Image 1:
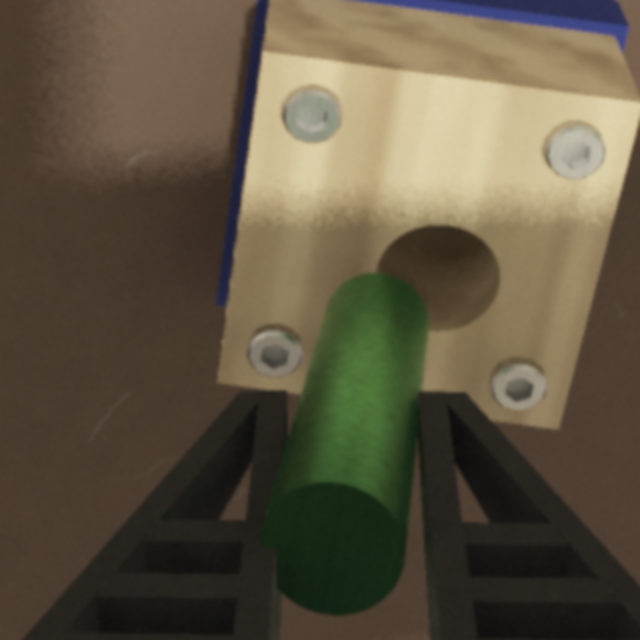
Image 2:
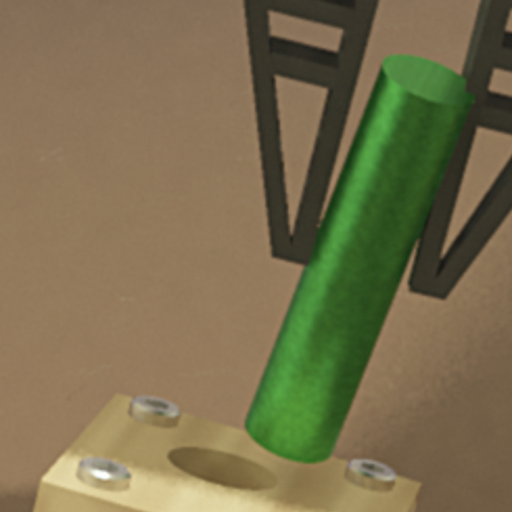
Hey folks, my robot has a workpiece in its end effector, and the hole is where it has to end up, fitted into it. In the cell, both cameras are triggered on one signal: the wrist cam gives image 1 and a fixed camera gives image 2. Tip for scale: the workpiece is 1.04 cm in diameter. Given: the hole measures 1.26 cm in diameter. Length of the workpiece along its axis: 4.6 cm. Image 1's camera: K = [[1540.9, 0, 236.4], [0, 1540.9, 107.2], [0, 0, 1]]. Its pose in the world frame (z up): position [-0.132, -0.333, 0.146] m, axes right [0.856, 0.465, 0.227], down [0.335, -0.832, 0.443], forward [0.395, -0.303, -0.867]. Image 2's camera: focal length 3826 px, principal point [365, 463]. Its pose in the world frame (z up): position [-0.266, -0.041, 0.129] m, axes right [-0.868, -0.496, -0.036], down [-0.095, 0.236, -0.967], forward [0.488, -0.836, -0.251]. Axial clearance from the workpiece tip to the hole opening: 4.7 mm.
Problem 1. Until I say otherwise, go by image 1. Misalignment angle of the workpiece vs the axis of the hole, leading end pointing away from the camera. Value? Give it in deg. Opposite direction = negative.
13
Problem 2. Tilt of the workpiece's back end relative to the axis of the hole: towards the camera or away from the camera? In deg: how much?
Towards, 13 degrees
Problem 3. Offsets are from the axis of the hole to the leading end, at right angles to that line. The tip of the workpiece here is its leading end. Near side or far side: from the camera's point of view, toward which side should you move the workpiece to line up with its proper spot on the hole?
Near side
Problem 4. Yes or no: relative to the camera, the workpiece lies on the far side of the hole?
Yes
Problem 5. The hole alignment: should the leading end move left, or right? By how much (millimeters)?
Right, 6 mm
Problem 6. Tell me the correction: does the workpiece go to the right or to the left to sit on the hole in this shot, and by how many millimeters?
To the right, 6 millimeters
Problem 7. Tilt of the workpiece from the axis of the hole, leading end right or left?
Right
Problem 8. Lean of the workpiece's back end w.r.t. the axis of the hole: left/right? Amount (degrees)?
Left, 4 degrees
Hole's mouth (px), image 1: [437, 278]
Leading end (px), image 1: [376, 322]
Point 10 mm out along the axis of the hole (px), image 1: [443, 333]
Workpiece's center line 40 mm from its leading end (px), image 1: [339, 512]
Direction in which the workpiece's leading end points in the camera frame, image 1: [0.16, -0.22, 0.96]
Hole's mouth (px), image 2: [222, 468]
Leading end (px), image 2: [288, 436]
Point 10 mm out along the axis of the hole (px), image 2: [244, 383]
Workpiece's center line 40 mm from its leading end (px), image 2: [410, 124]
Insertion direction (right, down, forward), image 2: [-0.25, 0.93, 0.28]
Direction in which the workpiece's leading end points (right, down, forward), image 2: [-0.33, 0.82, 0.47]
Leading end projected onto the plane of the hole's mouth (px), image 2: [278, 476]
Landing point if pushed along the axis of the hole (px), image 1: [375, 297]
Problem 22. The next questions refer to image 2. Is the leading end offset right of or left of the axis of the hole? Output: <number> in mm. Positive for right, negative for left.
6
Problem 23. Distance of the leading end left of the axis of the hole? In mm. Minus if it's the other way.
-6
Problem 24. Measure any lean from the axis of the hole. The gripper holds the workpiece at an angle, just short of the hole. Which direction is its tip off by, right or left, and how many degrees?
Left, 6 degrees
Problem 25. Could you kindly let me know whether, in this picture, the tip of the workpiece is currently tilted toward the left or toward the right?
The tip is tilted toward the left.
